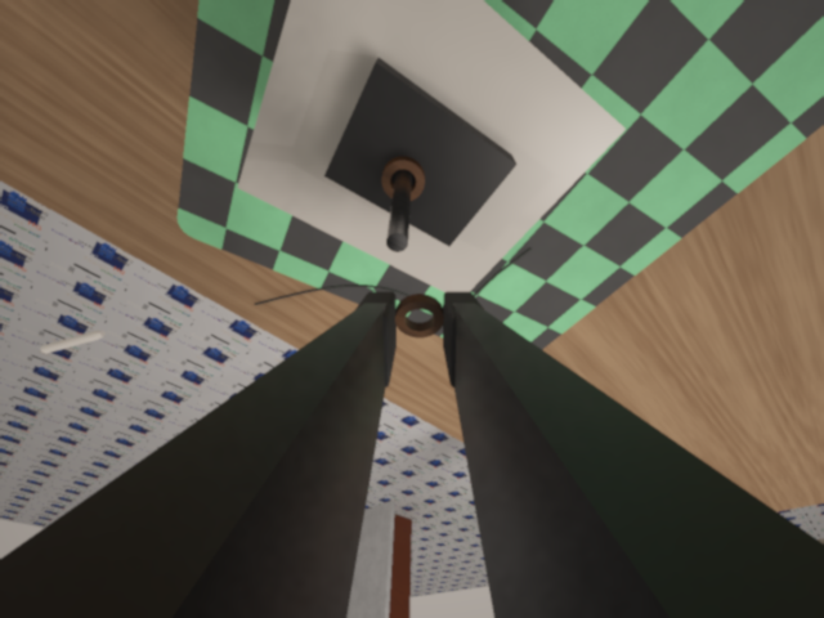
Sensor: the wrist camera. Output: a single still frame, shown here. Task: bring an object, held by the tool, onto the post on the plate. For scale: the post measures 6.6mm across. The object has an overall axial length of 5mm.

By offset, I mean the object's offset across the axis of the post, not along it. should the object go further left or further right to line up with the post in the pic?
further left

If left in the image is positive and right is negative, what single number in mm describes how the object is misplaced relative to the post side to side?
-8 mm

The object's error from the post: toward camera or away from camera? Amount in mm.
Away from camera, 27 mm.
